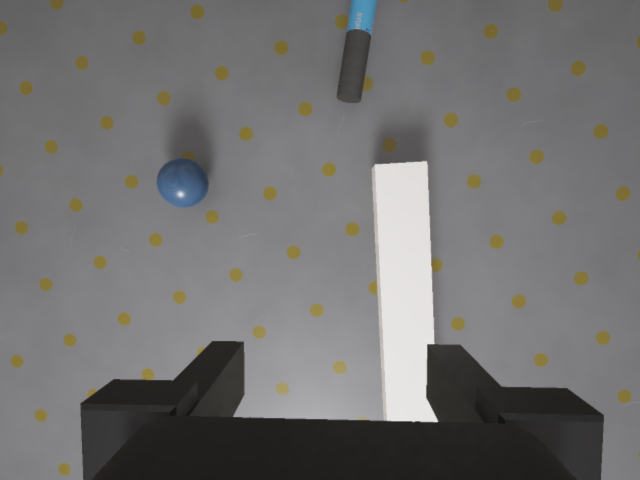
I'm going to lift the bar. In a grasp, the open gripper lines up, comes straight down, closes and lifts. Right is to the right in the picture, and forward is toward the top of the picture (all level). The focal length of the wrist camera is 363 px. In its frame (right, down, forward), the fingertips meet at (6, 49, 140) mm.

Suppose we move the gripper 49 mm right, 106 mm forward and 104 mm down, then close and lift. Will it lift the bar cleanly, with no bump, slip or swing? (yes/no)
no

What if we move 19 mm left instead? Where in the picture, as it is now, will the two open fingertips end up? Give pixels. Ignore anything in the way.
(198, 364) and (375, 368)

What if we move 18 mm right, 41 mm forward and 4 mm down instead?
(291, 259) and (471, 260)

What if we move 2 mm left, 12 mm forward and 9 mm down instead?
(246, 328) and (415, 330)

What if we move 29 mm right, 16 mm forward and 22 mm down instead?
(321, 311) and (480, 313)

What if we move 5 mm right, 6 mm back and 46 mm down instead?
(276, 340) and (411, 342)

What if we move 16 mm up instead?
(234, 383) and (436, 387)

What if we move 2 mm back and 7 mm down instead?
(250, 362) and (420, 365)
